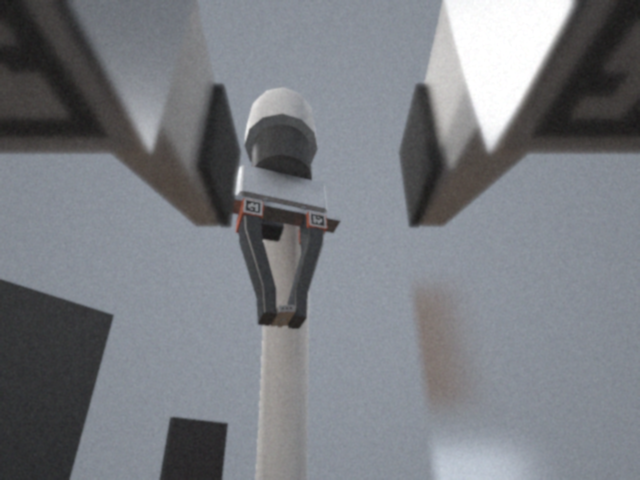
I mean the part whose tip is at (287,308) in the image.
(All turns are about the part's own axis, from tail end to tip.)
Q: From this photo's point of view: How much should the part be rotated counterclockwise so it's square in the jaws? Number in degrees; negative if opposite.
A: -9
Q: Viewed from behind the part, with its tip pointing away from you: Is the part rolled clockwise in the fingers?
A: yes
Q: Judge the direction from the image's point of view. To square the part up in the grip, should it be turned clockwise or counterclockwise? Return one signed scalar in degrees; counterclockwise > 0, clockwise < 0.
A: -9
